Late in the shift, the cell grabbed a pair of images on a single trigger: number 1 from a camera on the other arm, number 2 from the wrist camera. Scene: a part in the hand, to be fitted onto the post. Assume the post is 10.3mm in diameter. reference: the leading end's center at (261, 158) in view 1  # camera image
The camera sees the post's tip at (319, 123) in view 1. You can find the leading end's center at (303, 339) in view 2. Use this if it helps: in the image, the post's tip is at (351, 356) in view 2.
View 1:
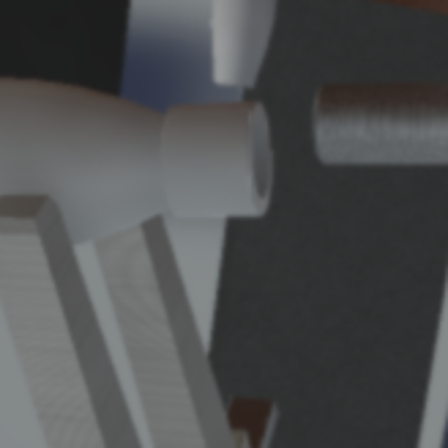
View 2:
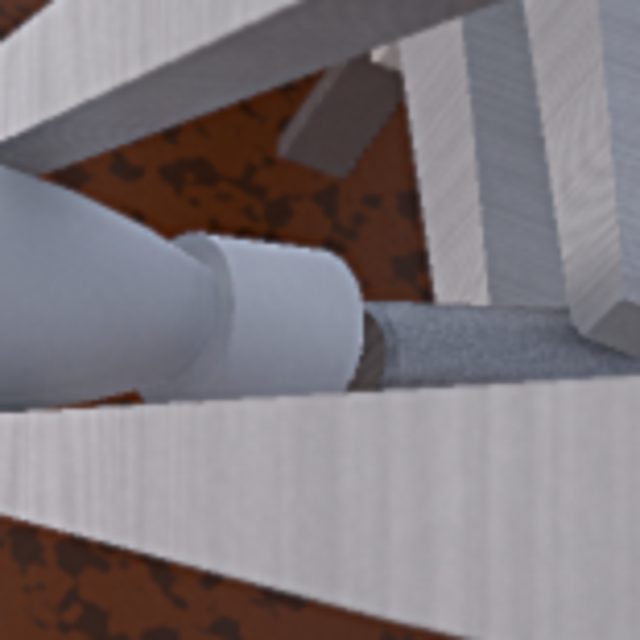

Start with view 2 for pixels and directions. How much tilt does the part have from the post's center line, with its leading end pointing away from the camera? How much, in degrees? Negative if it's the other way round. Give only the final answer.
-1

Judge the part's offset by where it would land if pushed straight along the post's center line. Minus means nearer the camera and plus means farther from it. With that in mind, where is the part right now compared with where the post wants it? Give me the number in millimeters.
-4.8 mm

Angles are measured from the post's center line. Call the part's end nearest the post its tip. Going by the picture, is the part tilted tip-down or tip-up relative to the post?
tip-down

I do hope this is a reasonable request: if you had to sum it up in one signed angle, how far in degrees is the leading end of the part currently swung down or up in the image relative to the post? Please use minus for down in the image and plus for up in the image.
-5°
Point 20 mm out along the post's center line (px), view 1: (178, 123)
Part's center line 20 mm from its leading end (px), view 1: (123, 163)
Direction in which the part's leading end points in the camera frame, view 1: [0.97, -0.02, -0.22]
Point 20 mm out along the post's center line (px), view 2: (151, 351)
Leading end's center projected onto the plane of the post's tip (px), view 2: (390, 342)
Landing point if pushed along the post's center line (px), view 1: (322, 158)
